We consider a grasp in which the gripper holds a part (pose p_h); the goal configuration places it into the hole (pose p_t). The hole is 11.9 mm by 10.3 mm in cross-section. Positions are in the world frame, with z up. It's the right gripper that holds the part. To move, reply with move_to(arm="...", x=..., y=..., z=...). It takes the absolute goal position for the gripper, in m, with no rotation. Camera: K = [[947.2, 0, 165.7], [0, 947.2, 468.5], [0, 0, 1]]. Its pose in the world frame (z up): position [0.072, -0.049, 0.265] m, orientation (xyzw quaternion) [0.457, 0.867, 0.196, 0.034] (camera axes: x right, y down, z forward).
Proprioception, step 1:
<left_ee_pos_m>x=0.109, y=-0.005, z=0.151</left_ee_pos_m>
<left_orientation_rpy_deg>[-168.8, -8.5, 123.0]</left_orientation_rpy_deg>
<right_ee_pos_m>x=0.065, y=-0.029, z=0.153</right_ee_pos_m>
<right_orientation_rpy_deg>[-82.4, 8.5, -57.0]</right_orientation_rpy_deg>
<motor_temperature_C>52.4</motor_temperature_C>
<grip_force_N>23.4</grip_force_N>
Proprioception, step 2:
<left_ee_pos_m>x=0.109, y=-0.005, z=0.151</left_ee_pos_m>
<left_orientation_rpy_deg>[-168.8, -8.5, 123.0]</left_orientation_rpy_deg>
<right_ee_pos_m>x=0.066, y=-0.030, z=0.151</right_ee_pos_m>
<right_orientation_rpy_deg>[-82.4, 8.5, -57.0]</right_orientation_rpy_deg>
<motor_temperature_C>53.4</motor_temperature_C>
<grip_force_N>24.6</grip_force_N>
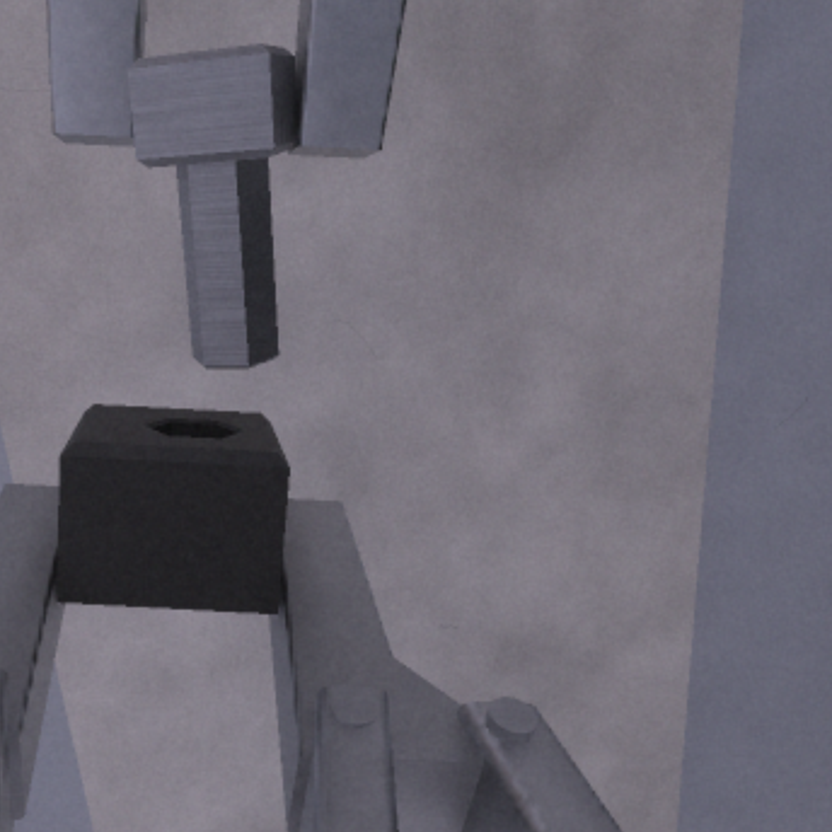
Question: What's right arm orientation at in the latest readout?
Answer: [-82.4, 8.5, -57.0]

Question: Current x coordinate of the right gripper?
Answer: 0.066 m

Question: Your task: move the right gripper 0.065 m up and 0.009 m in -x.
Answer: move_to(arm="right", x=0.057, y=-0.030, z=0.216)
